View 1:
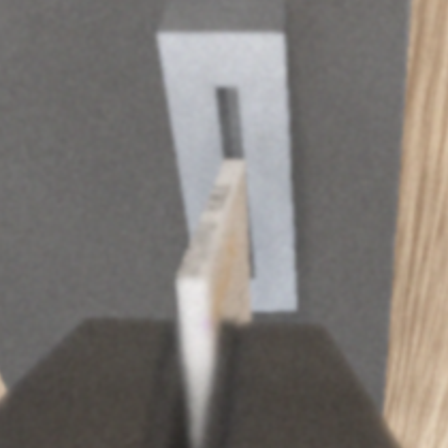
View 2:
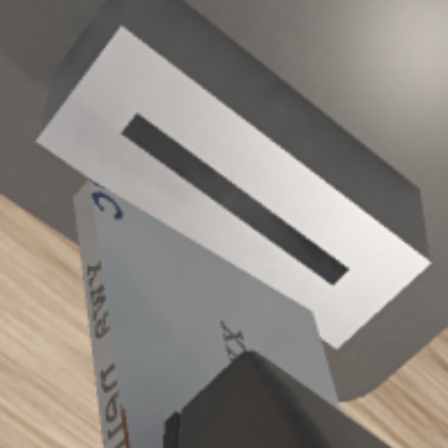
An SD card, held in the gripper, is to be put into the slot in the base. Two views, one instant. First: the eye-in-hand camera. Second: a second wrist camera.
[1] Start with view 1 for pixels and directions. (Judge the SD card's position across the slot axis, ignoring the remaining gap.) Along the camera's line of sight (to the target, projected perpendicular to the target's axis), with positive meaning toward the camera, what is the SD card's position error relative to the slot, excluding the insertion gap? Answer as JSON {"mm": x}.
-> {"mm": -3}
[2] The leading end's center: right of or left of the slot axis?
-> Right
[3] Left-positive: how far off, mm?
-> -1 mm
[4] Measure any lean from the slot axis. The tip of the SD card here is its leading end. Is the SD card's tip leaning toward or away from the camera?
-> It's leaning away from the camera.
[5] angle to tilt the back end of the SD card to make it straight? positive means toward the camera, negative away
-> -11°
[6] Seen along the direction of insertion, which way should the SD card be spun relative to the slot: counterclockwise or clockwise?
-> It should be spun counterclockwise.
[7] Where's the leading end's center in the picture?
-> (240,269)
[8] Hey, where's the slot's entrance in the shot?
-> (237,192)
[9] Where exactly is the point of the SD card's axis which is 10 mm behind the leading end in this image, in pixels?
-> (231,306)
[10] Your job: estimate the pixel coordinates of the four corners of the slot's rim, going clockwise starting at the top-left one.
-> (214,86), (237,86), (255,278), (236,279)
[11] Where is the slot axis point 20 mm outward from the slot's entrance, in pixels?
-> (228,290)
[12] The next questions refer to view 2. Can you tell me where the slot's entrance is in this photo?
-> (240,204)
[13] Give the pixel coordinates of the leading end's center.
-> (200,256)
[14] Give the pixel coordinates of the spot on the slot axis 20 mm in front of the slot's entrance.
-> (234,341)
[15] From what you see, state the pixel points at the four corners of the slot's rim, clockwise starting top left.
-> (137,112), (350,269), (332,286), (120,133)
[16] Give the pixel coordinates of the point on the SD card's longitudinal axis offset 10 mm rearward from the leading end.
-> (218,340)
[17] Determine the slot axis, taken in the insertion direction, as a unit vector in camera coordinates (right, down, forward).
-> [0.02, -0.73, 0.68]
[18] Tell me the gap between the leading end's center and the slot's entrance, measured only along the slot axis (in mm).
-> 11 mm
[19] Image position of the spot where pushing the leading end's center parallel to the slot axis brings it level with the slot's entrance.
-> (206,185)
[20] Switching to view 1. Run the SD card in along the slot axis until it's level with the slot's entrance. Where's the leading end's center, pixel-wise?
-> (244,218)
